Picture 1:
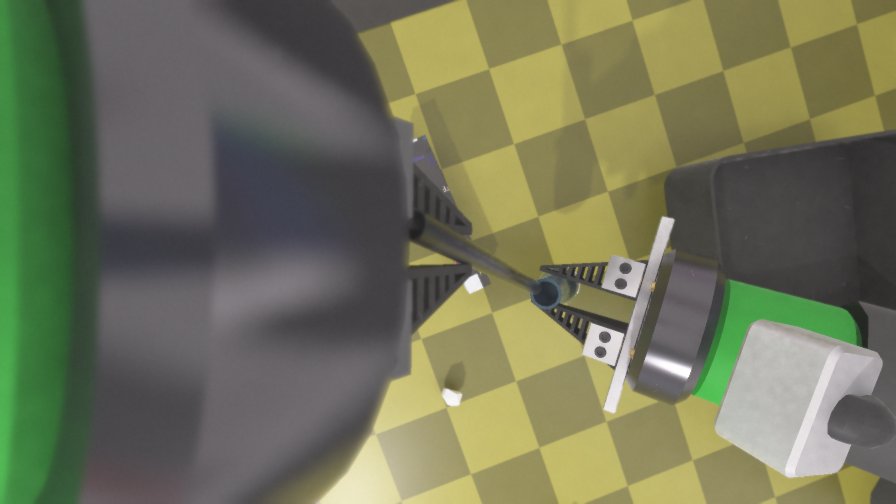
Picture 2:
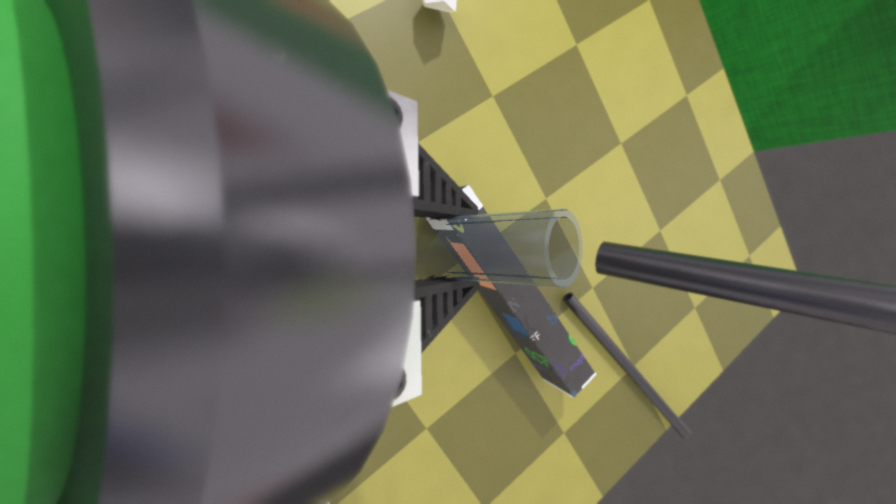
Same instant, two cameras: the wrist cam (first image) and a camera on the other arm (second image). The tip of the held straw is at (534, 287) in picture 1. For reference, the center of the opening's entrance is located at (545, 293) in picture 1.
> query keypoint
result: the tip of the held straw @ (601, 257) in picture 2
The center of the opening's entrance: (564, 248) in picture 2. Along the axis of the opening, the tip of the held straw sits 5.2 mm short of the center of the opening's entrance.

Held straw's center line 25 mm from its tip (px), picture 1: (524, 282)
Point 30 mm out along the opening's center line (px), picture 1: (535, 300)
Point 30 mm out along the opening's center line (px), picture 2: (751, 248)
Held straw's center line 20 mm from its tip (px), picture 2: (720, 278)
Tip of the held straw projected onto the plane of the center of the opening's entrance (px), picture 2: (577, 257)
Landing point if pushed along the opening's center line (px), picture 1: (536, 286)
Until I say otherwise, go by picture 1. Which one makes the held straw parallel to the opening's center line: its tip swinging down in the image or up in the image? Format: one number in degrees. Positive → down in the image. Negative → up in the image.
-10
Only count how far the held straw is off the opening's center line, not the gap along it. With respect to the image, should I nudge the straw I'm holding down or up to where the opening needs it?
down
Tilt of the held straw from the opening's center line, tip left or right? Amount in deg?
1° right
